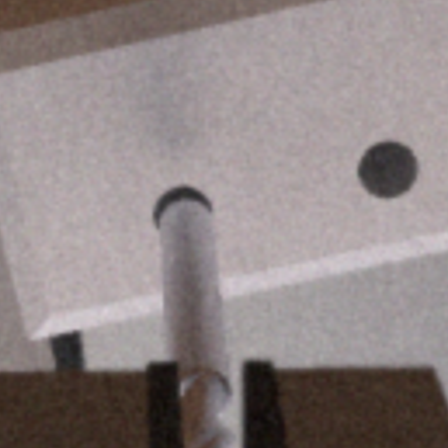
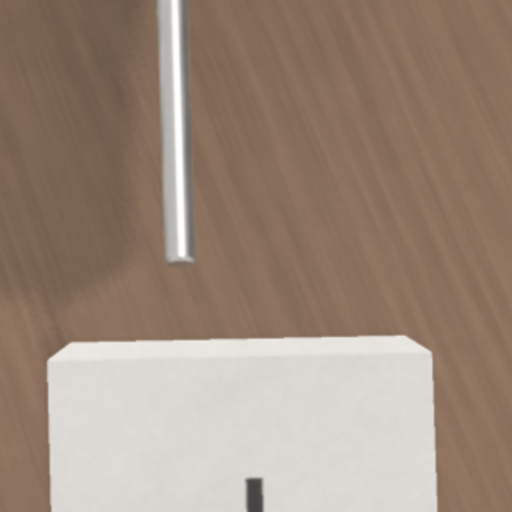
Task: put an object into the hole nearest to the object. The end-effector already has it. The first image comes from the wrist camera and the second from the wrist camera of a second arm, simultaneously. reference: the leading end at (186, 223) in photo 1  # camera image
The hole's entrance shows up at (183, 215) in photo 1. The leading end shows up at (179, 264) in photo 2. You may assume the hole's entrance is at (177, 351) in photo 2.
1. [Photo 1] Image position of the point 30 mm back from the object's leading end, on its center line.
(201, 419)
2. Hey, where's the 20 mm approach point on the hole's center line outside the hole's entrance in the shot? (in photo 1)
(192, 326)
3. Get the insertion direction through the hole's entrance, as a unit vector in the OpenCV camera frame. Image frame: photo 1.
[0.00, -0.37, 0.93]
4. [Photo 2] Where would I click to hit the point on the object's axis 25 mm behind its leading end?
(172, 18)
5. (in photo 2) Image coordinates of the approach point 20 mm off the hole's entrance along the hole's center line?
(171, 149)
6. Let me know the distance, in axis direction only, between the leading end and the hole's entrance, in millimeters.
9.3 mm
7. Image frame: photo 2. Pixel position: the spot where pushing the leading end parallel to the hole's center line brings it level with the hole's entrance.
(182, 356)
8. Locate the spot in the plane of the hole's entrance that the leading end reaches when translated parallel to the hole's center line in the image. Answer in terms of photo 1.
(182, 176)
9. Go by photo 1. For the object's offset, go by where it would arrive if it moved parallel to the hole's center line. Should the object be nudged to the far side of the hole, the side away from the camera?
Yes
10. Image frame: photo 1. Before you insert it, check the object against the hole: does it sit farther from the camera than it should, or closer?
Closer
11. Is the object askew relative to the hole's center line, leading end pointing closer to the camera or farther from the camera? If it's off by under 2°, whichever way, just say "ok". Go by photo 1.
ok
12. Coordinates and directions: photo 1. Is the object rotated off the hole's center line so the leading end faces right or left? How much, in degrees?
0.0°
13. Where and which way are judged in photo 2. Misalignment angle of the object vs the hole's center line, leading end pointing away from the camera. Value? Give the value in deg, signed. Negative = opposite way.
0.1
